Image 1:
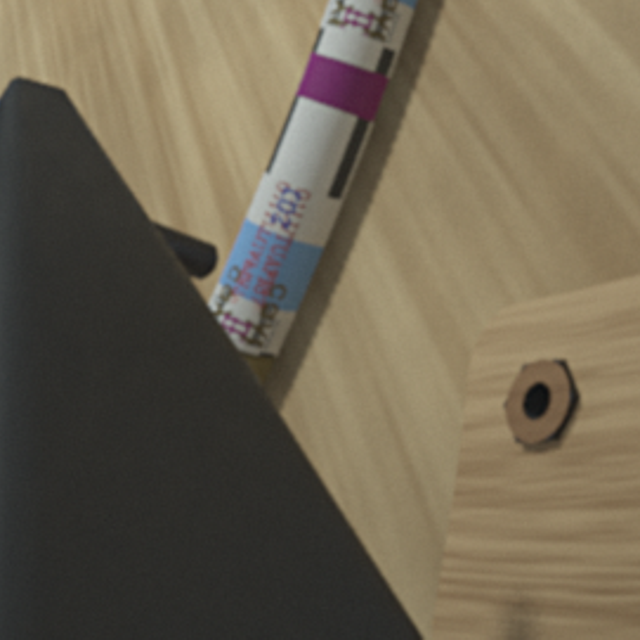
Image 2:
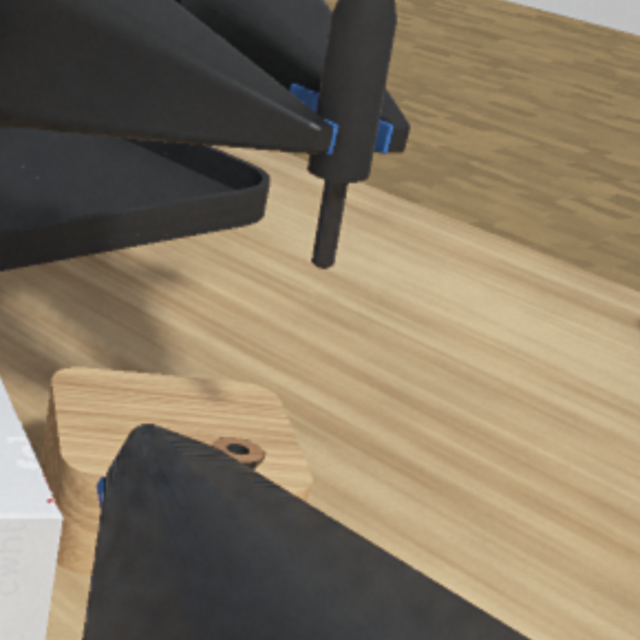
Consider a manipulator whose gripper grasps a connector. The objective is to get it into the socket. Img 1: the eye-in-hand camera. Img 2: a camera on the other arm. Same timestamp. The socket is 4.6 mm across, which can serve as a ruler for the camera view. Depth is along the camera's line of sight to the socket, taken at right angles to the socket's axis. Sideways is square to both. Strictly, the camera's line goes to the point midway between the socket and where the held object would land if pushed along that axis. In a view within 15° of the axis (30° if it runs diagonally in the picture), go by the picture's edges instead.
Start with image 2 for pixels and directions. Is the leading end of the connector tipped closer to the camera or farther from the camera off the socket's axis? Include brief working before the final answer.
Leading end at (322, 265)
30 mm back along its center line: (349, 105)
If it were straight, that would be at (356, 102)
The difference has a component of 3.6 px closer to the camera
At about 1.53 px/mm, that's 3.6 / 1.53 = 2.4 mm
Its rear end leans asin(2.4 / 30) = 5° that way, so its leading end points farther from the camera
Final answer: farther
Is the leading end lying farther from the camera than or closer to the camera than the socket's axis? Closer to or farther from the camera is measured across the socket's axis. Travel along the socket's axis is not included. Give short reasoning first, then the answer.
Image 2: leading end at (322, 265), socket at (237, 449)
Image 1: leading end at (210, 263), socket at (537, 401)
Let g be the gap along the axis, d the offset away from image 2's camera, and s the offset to the right in image 2
s ≈ 8.2 mm
In image 2 it looks 34.9 mm out along the axis: 0.89 g + 0.46 d - 0.01 s = 34.9
In image 1 it looks -7.7 mm across the axis (down is positive): 1.0 d - 0.07 s = -7.7
Solving: g = 43.0 mm, d = -7.1 mm
Final answer: closer
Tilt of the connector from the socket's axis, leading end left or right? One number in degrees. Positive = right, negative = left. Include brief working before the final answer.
Leading end at (322, 265)
30 mm back along its center line: (349, 105)
If it were straight, that would be at (356, 102)
The difference has a component of 6.5 px left
At about 6.2 px/mm, that's 6.5 / 6.2 = 1.0 mm
Its rear end leans asin(1.0 / 30) = 2° that way, so its leading end points right
Final answer: 2
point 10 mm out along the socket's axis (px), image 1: (476, 392)
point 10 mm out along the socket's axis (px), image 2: (246, 403)
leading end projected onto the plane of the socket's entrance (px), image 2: (278, 475)
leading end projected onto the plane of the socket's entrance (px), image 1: (505, 332)
